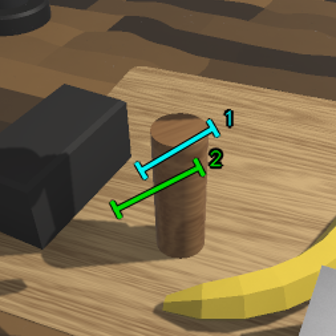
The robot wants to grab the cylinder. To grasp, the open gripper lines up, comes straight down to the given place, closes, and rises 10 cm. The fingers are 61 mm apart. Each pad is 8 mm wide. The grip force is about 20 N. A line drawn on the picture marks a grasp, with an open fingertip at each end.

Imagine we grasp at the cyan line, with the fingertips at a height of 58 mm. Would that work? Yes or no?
No
